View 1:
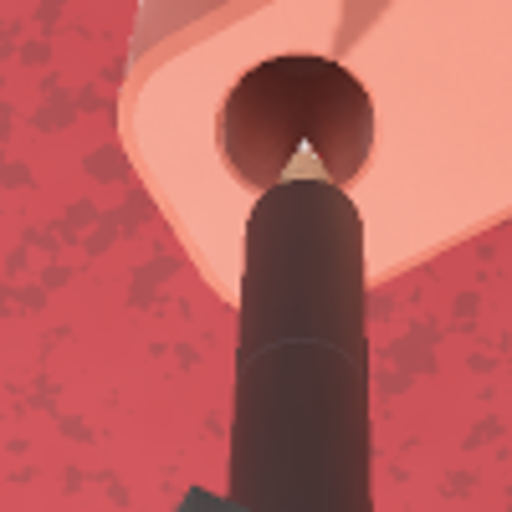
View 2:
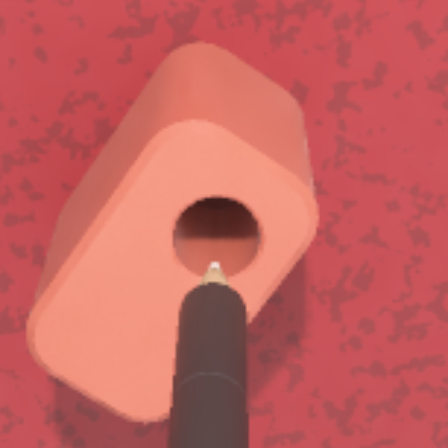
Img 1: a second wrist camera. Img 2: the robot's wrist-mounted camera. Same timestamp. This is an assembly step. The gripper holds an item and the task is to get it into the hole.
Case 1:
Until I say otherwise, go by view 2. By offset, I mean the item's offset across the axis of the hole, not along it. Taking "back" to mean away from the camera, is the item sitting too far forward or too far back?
too far back
